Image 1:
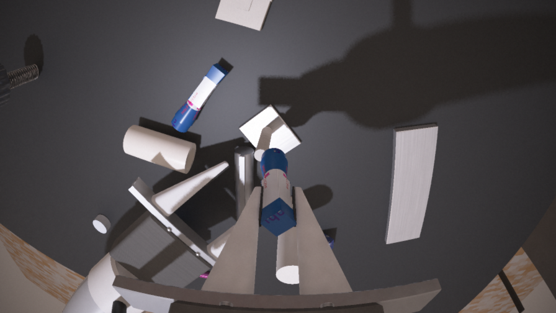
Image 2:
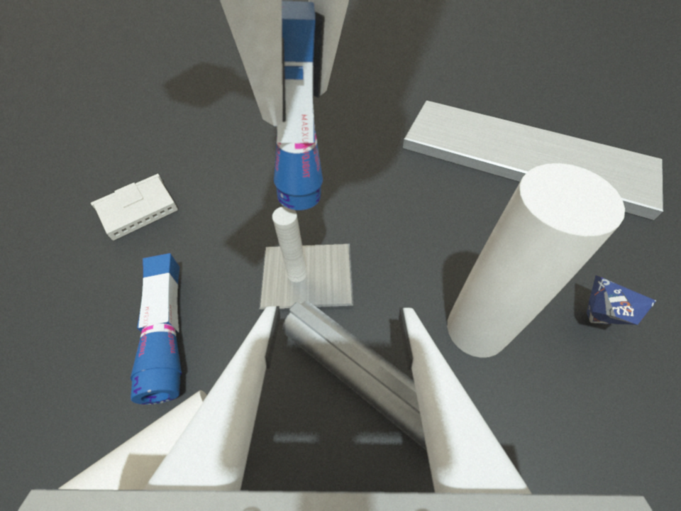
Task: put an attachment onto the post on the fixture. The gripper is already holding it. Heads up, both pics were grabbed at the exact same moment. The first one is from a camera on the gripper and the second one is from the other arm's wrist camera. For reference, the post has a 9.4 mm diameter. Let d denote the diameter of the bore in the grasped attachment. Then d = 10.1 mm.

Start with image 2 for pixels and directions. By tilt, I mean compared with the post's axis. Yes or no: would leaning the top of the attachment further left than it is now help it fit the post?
yes

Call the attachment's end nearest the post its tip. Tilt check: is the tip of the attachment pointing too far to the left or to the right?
left

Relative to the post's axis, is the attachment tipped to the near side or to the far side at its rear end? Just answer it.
Far side

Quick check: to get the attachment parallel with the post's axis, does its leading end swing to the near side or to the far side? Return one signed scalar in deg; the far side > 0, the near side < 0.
4

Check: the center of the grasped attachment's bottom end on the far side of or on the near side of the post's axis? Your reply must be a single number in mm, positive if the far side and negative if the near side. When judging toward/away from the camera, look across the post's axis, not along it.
5.9

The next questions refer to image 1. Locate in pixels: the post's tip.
(260, 155)

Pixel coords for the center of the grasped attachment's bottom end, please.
(273, 158)

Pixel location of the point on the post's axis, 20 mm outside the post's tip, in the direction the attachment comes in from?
(257, 170)

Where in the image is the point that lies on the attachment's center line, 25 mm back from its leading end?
(275, 178)

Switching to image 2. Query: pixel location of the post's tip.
(284, 215)

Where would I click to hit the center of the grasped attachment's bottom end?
(299, 195)

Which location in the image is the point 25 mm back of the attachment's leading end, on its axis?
(296, 140)

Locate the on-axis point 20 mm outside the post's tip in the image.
(276, 177)

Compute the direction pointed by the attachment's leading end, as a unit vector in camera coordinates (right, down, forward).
[-0.05, 0.63, 0.77]

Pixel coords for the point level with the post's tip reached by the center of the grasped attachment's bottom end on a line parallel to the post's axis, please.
(300, 201)

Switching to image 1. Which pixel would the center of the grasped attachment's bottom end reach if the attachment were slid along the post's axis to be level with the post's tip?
(274, 156)
